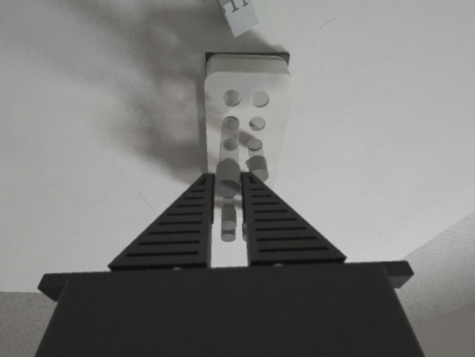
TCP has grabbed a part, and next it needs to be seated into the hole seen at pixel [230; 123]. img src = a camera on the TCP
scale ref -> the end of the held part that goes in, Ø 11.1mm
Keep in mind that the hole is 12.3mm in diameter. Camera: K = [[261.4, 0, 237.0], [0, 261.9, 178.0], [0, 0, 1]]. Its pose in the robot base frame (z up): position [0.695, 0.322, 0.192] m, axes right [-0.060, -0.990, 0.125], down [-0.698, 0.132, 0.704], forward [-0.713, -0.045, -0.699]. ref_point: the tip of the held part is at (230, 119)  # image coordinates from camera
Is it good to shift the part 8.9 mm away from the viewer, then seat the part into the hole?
Not yet. Swing the part's back end 3° to the right, pivoting on its tip. Then make that move, and push it straight in.
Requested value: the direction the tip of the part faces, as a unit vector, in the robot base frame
[0.01, -0.13, -0.99]
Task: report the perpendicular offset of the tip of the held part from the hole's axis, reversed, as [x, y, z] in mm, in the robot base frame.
[-8.9, 0.3, 0.1]
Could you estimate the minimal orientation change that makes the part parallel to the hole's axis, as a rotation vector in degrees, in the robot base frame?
[3, 1, 0]
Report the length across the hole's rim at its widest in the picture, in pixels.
17 px
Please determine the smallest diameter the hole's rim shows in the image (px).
15 px
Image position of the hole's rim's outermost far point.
(231, 130)
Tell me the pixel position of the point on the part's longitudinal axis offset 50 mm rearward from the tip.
(228, 172)
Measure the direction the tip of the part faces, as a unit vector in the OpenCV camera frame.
[0.01, -0.72, 0.69]
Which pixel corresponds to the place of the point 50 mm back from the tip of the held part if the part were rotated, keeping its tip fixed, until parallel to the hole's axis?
(232, 170)
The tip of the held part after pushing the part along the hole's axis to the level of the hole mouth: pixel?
(230, 112)
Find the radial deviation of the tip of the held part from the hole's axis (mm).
8.9 mm
